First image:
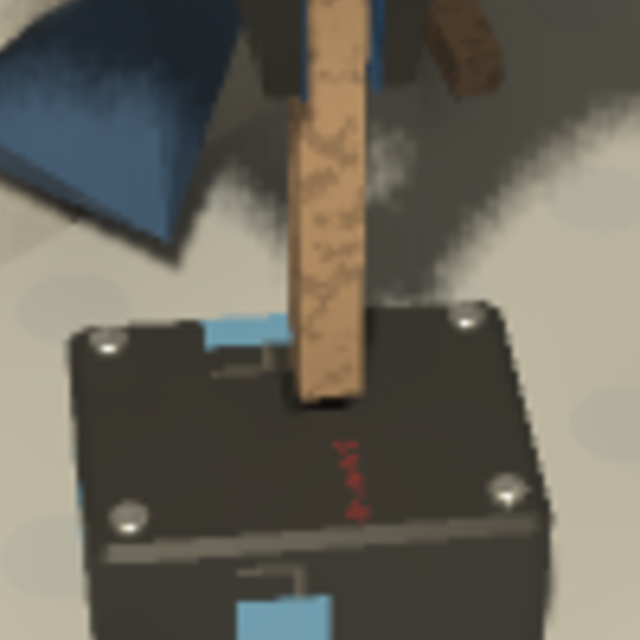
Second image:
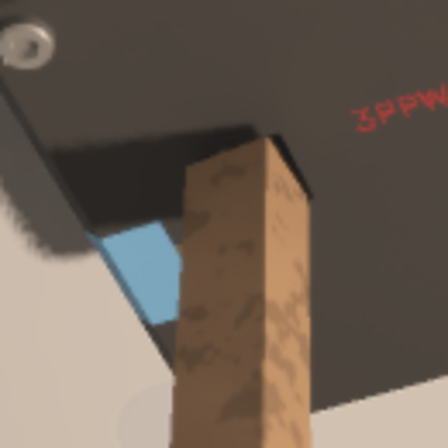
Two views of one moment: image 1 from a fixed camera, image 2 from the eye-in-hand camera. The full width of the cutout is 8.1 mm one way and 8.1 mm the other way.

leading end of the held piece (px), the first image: (325, 378)
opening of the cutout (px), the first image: (313, 389)
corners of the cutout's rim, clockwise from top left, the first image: (279, 371), (340, 367), (348, 407), (286, 411)
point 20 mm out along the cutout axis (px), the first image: (314, 266)
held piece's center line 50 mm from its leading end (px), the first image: (326, 52)
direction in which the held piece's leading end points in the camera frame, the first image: [-0.03, 0.68, 0.73]
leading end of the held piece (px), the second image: (247, 180)
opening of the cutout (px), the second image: (254, 179)
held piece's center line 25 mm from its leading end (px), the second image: (242, 401)
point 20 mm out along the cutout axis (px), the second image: (251, 349)
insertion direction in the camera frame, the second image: [0.02, -0.51, 0.86]
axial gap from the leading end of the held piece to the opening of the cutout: 1.7 mm
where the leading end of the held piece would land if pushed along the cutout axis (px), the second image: (247, 167)
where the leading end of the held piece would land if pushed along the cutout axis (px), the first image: (325, 388)
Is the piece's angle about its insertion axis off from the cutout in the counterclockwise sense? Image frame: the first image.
Yes.
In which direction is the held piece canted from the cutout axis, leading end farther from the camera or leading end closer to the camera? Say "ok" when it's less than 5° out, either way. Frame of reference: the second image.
ok
